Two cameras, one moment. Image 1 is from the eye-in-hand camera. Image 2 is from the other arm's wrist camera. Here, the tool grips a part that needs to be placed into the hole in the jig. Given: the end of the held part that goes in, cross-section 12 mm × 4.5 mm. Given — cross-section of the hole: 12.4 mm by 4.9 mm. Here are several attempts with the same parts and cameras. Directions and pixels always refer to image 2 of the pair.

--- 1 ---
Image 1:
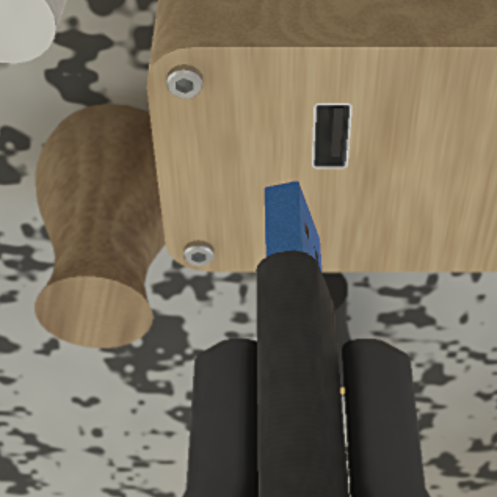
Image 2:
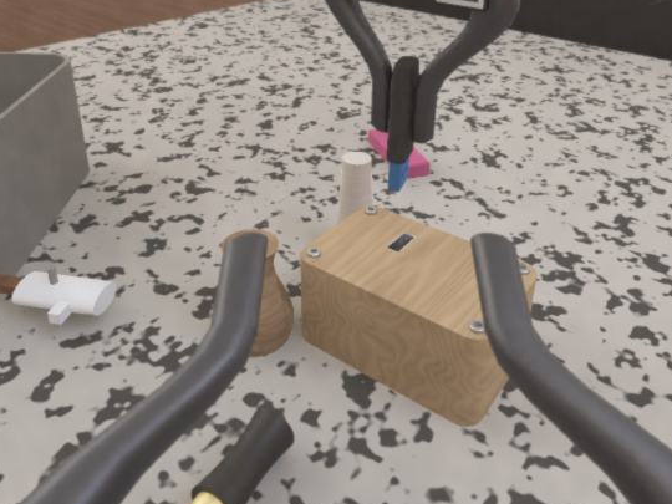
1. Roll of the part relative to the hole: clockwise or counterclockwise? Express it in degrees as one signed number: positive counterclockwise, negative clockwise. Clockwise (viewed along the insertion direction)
15
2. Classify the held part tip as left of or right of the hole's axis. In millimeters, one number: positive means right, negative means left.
-3
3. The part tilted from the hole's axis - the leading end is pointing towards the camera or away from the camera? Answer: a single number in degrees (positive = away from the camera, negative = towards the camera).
1
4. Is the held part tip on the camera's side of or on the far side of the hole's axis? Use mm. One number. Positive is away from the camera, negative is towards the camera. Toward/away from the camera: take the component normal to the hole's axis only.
8
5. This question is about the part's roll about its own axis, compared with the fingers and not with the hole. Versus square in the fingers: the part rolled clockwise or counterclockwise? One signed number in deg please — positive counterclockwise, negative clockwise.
15
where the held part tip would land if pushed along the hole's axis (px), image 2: (394, 230)
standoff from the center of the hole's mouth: 20 mm

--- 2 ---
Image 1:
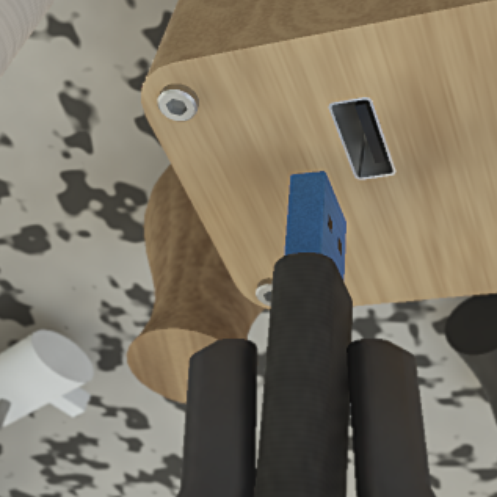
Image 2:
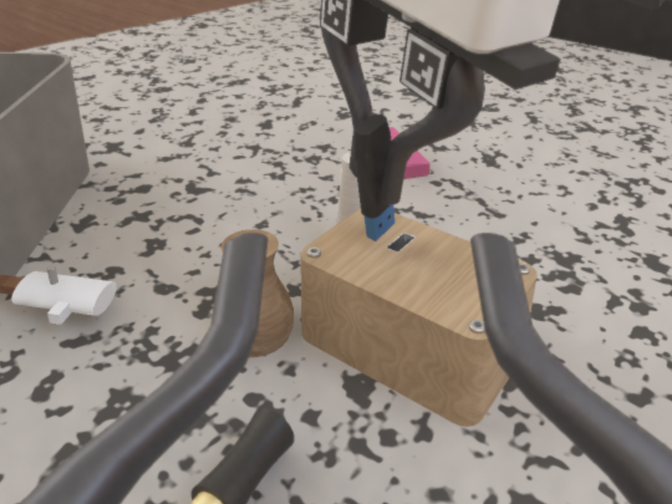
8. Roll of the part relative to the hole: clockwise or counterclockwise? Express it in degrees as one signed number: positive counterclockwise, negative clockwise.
-5
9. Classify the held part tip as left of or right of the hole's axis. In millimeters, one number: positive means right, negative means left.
-8
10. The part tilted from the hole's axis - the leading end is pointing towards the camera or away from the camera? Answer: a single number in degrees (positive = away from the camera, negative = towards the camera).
12
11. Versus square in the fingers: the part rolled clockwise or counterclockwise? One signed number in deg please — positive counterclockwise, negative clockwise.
16
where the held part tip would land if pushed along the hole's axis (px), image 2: (380, 241)
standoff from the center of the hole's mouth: 5 mm

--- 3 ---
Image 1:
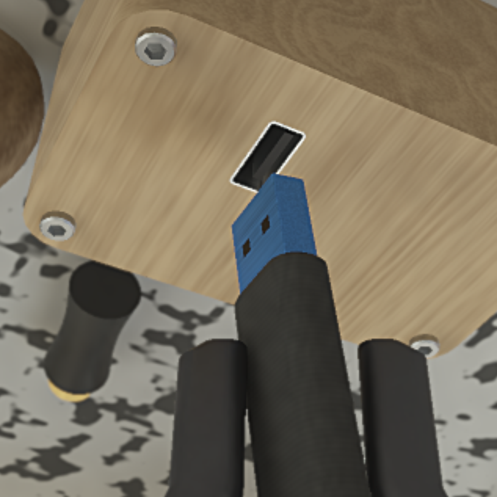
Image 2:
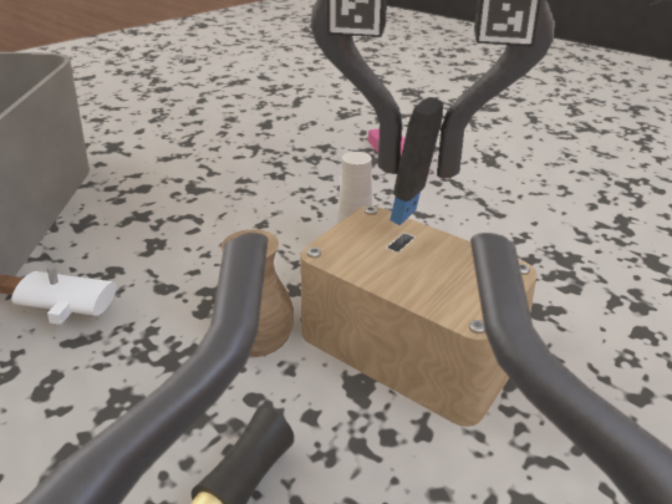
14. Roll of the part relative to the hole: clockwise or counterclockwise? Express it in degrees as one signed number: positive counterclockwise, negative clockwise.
1
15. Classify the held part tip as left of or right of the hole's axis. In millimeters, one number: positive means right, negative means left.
0
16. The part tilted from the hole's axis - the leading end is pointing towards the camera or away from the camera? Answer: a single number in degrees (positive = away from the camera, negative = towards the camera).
9
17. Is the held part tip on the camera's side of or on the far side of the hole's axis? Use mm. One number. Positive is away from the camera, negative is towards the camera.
2
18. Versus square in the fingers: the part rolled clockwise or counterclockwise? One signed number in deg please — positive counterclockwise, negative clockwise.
-27
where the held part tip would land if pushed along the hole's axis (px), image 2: (401, 239)
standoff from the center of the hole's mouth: 10 mm

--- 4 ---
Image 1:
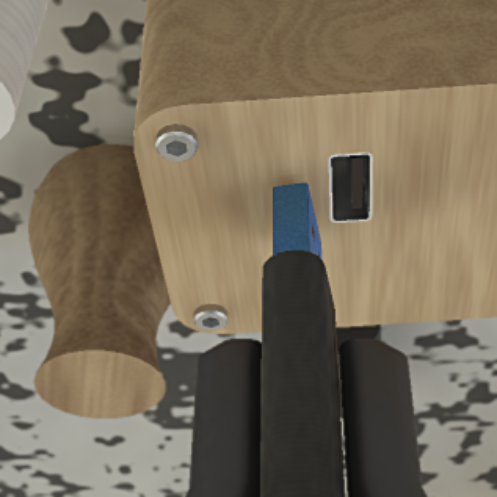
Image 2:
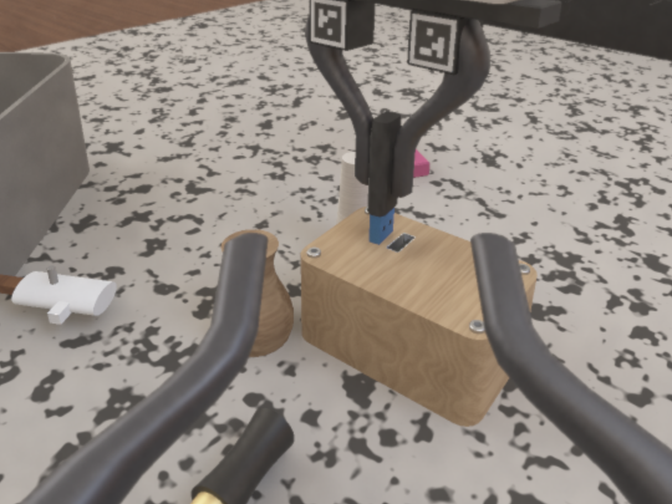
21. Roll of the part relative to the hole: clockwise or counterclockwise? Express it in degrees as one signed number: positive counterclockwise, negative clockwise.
7
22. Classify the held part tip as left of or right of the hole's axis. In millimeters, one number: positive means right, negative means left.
-8
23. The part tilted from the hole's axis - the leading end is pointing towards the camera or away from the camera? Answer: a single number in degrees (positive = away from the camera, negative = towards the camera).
-3
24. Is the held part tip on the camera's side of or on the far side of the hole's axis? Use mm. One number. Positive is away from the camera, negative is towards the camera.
1
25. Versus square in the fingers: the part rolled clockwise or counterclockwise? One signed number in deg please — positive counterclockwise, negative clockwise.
11
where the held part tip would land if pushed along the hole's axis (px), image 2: (380, 239)
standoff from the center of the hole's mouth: 1 mm
